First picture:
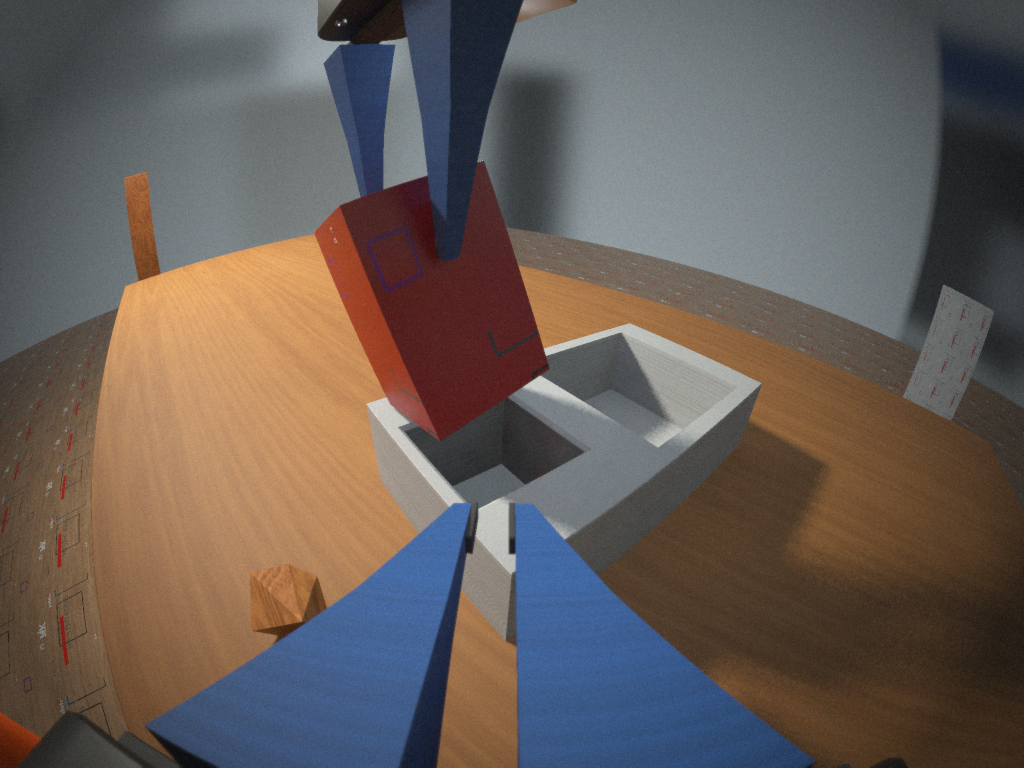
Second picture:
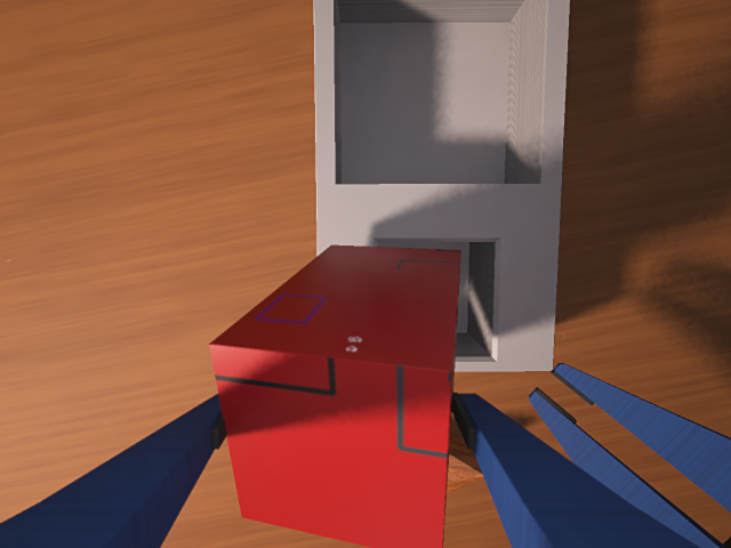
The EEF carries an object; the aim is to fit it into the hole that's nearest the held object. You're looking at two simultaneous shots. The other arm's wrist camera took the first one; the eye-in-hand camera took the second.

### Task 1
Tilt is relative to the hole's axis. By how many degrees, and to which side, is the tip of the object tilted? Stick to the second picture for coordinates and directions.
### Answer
14° to the right
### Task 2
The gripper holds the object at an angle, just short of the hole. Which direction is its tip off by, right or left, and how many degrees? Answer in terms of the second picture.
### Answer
Right, 14 degrees
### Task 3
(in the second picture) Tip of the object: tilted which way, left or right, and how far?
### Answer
14° to the right
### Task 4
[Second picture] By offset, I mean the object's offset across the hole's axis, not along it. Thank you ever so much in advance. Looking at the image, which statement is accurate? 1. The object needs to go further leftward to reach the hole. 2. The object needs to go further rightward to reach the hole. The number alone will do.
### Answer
2
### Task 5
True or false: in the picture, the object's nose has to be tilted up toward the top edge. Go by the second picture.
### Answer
False
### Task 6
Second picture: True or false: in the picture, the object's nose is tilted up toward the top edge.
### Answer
True
